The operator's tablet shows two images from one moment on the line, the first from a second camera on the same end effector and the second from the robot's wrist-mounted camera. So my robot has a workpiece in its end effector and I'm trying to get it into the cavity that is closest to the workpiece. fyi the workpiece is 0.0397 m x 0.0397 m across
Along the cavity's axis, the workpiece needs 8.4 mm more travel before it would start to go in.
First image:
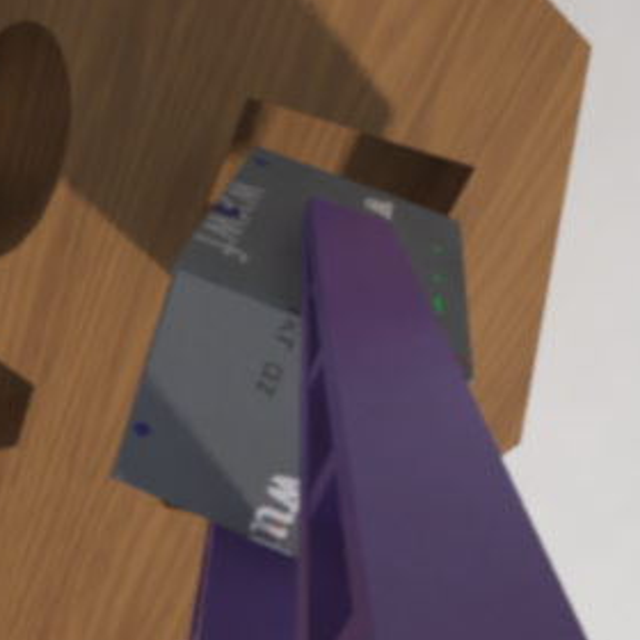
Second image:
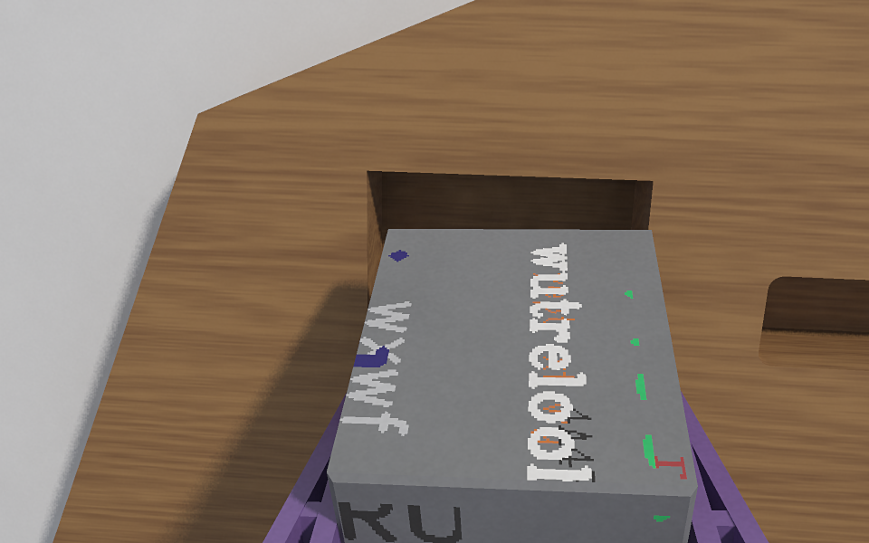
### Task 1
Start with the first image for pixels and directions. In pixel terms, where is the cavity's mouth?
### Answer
[318, 235]
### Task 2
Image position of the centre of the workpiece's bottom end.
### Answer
[320, 269]
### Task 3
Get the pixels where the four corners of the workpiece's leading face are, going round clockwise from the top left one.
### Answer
[258, 148], [454, 221], [378, 380], [204, 310]
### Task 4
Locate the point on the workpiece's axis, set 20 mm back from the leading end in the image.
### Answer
[305, 322]
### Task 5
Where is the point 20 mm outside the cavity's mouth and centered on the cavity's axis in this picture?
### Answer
[335, 293]
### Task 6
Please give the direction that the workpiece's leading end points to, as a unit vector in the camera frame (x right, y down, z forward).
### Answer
[0.24, -0.37, 0.90]
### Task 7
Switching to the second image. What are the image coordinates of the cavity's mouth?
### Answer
[502, 309]
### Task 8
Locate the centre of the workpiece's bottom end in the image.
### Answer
[518, 326]
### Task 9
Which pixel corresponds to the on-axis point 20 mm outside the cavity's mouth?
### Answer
[501, 355]
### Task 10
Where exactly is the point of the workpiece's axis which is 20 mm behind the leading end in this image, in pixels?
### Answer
[515, 413]
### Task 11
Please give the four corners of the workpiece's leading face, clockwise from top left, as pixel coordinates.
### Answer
[394, 230], [645, 231], [627, 411], [412, 405]
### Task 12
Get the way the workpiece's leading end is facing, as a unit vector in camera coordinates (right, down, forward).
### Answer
[0.10, -0.60, 0.80]
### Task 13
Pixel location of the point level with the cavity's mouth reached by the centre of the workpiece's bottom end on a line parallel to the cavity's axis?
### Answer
[517, 308]
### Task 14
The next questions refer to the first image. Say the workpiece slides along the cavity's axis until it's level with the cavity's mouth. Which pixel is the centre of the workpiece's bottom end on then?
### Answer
[314, 246]
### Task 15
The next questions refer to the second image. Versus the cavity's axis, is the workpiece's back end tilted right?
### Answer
no
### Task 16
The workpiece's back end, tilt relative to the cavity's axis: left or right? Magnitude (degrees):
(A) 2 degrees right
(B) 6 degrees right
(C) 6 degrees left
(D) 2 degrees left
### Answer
D
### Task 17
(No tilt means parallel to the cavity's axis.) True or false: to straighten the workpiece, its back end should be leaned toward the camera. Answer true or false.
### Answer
true
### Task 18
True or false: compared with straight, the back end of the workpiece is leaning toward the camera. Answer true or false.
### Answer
false
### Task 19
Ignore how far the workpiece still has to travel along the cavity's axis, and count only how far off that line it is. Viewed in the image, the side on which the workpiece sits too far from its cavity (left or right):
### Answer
Right
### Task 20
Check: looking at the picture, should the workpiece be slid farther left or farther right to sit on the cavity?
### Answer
Farther left
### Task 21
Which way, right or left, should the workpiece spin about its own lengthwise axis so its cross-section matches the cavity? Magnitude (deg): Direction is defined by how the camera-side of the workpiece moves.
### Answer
3 degrees right
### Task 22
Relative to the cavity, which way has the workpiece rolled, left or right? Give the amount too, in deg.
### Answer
3 degrees left
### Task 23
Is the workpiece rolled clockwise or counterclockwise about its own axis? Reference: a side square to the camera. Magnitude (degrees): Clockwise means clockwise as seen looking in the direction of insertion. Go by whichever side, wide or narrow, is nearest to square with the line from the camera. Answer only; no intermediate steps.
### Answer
2 degrees counterclockwise
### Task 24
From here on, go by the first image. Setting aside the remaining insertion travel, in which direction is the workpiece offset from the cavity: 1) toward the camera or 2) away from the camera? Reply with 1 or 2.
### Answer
2
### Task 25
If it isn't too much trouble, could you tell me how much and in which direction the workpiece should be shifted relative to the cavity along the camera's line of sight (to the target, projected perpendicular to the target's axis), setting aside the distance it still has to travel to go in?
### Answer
2.3 mm toward the camera
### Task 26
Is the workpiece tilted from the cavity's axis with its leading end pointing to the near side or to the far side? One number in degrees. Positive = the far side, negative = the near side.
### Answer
11
